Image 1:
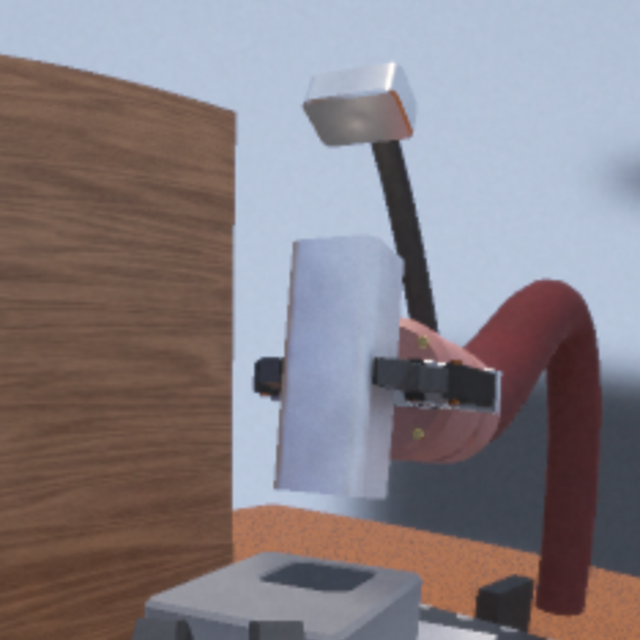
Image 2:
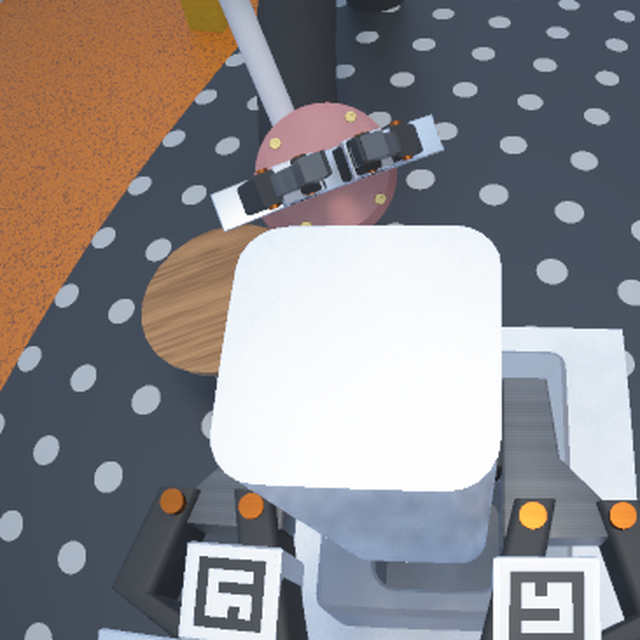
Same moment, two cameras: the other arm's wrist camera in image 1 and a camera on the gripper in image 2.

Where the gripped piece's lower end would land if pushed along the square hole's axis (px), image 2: x=424, y=527
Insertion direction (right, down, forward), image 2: [0.02, 0.46, 0.89]
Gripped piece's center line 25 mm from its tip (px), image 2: x=407, y=469
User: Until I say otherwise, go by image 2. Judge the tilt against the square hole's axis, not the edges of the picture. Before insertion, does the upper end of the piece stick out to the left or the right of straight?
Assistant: left
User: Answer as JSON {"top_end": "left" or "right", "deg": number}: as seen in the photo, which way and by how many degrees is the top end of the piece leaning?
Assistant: {"top_end": "left", "deg": 2}
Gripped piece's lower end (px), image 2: x=416, y=492
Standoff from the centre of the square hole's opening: 31 mm
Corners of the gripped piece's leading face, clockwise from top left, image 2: x=352, y=423, x=487, y=426, x=485, y=563, x=343, y=559
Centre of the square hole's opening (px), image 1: x=318, y=574
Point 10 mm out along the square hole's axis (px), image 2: x=438, y=517
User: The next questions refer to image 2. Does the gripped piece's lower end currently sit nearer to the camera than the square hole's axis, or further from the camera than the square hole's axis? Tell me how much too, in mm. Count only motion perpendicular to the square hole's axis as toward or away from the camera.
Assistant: 1 mm further
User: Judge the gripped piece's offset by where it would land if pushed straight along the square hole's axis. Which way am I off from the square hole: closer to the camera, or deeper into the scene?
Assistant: Deeper into the scene.
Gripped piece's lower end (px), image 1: x=331, y=493
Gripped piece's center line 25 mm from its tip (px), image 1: x=336, y=424
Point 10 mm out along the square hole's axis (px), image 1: x=319, y=548
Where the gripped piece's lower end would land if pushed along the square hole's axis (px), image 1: x=328, y=576
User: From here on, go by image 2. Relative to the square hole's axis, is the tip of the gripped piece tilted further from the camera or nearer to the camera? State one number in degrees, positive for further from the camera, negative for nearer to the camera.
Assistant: 8
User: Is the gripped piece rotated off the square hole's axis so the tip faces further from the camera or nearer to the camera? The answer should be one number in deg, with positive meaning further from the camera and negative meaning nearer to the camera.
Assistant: 8
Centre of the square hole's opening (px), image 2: x=439, y=527
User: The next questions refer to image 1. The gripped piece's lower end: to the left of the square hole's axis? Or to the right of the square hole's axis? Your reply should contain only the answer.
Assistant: Right
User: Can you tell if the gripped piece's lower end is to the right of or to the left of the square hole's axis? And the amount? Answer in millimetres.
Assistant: 4 mm right
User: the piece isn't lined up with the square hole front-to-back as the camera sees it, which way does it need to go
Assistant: back, away from the camera
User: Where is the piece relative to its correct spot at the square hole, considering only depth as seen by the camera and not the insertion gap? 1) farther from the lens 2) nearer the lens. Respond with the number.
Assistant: 2
